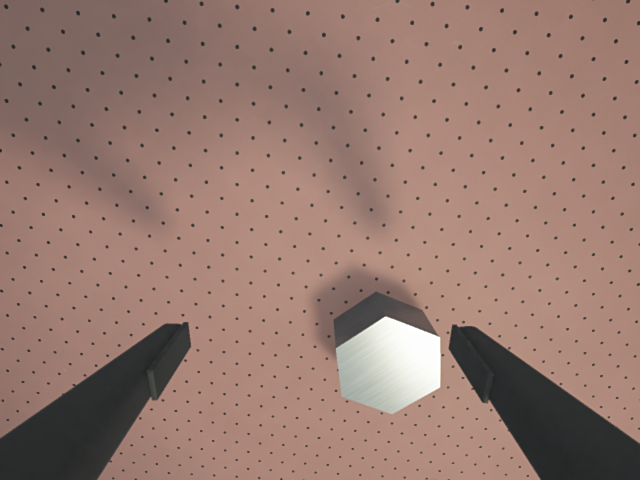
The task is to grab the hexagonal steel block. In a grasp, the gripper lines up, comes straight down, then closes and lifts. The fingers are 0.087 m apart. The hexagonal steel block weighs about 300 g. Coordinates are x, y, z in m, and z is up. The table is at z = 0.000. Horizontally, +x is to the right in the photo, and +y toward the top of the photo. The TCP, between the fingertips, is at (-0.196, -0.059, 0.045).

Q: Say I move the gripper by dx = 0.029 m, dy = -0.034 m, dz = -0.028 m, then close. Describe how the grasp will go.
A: It's held firmly, and lifts cleanly.

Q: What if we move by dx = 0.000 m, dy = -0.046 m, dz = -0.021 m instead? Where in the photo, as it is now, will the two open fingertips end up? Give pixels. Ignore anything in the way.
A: (221, 397) and (418, 399)

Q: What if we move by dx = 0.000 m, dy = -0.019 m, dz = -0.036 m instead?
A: (225, 324) and (414, 326)

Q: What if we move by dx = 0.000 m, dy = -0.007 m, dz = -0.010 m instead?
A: (202, 333) and (437, 335)

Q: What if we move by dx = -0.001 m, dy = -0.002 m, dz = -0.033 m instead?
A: (217, 293) and (416, 295)

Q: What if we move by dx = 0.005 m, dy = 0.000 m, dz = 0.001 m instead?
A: (205, 334) and (465, 337)
